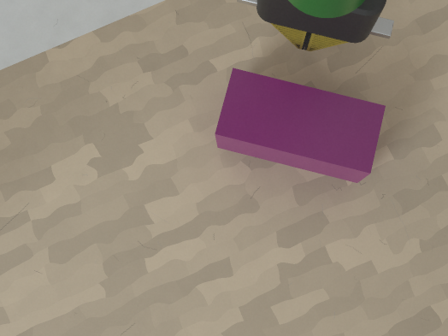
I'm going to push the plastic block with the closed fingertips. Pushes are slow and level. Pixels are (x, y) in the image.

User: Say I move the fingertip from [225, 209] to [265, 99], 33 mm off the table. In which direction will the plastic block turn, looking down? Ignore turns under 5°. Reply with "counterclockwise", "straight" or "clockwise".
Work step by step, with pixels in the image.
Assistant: In the image, it goes mostly up.
The center of mass is at [297, 127].
The push's line passes left of the center of mass.
Pushing up, left of the center of mass, turns it clockwise.
Answer: clockwise
